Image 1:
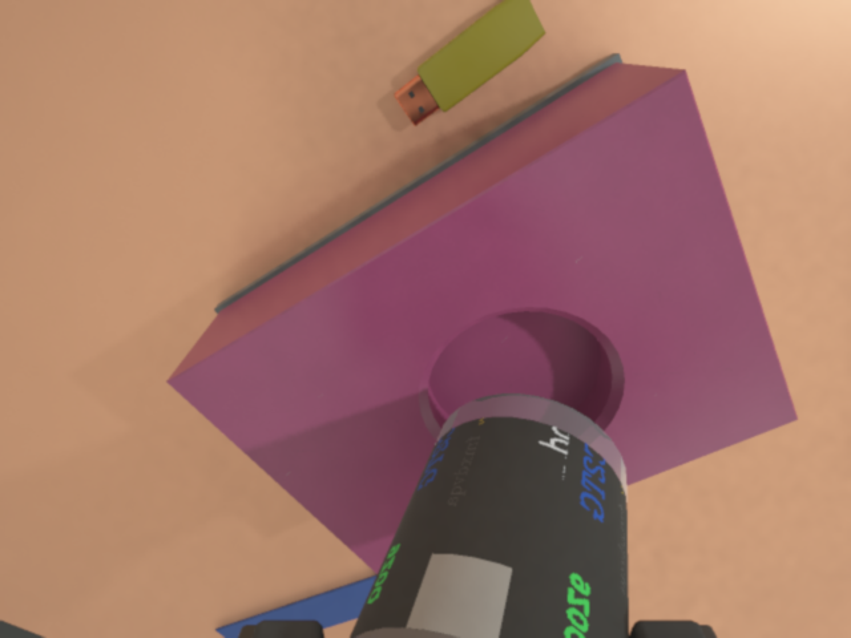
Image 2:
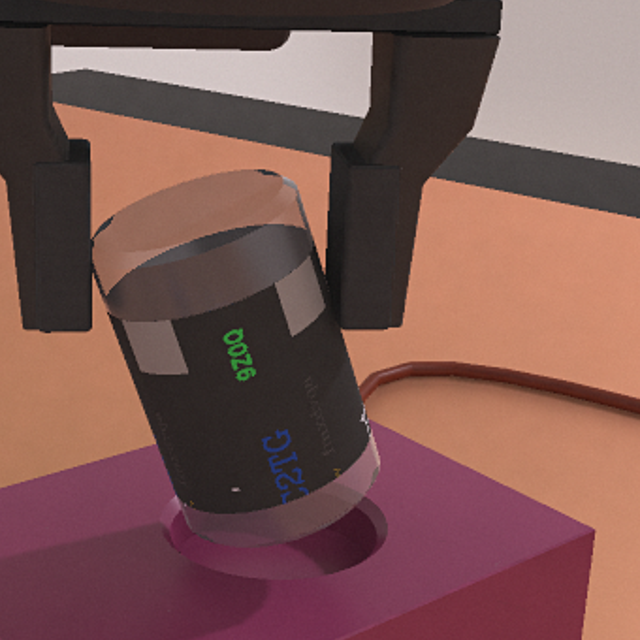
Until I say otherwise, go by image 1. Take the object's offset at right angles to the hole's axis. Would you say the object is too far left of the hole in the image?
Yes
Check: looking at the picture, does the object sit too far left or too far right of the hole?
Too far left
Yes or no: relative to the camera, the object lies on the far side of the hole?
Yes
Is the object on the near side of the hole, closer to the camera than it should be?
No
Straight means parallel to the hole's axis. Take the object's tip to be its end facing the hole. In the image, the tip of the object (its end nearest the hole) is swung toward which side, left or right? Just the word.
right
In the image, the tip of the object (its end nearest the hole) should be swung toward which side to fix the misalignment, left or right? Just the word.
left
